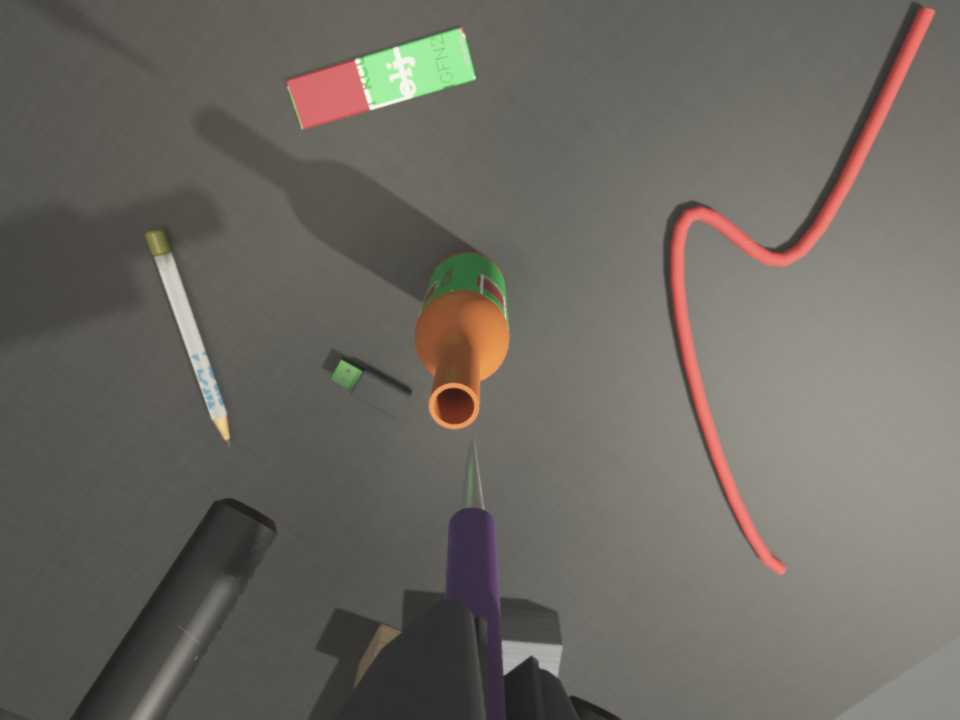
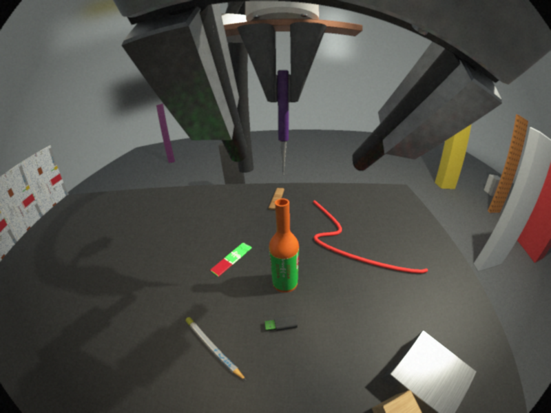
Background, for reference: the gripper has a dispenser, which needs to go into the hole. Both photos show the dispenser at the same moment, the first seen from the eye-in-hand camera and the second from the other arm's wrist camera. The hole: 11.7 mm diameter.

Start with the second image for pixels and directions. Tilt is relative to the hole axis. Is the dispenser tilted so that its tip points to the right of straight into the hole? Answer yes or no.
no
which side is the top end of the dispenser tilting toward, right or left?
right
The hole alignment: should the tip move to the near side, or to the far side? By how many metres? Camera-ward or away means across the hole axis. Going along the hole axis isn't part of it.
0.0062 m to the near side
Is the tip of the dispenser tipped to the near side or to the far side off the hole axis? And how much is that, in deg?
1° to the far side
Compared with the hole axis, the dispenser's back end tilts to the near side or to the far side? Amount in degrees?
1° to the near side
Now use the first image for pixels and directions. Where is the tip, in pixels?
(472, 439)
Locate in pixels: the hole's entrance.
(454, 406)
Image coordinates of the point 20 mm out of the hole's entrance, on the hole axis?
(450, 438)
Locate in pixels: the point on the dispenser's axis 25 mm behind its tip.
(472, 497)
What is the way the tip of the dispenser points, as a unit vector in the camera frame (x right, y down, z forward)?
[-0.01, -0.38, 0.92]
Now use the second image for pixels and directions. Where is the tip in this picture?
(283, 174)
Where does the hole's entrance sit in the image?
(282, 202)
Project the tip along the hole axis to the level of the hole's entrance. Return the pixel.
(284, 199)
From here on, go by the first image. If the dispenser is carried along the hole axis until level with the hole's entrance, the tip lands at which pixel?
(474, 395)
